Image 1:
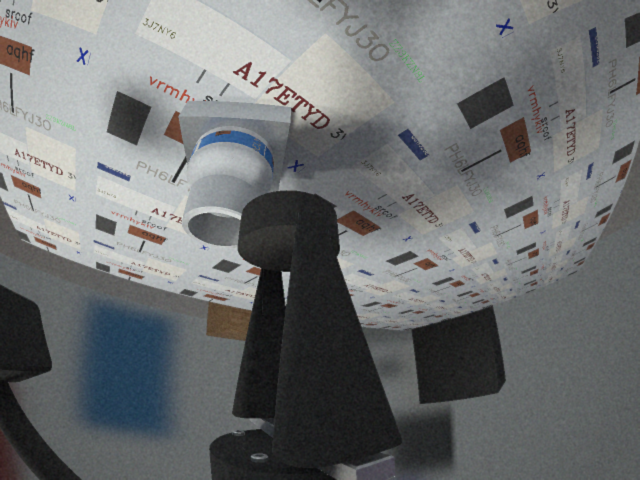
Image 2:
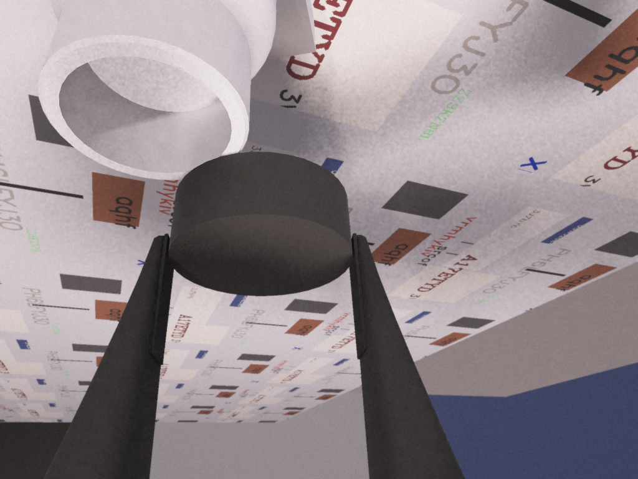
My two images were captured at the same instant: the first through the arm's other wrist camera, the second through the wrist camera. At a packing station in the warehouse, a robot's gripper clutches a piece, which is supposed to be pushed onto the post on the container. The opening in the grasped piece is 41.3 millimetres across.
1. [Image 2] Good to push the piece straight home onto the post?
No. Shift the piece 26 mm to the left and 26 mm nearer to the camera. Then push it straight on.
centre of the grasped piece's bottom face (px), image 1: [289, 220]
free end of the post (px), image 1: [218, 230]
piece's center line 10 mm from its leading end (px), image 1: [288, 239]
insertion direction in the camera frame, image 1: [-0.05, -0.87, 0.48]
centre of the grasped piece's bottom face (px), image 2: [263, 205]
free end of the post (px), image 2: [149, 123]
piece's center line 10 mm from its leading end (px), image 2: [262, 239]
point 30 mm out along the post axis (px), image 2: [126, 257]
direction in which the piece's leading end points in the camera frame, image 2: [-0.05, -0.87, 0.48]
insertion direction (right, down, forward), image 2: [-0.05, -0.87, 0.48]
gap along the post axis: 0 mm
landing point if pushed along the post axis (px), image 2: [263, 205]
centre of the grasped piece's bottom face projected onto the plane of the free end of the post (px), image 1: [289, 220]
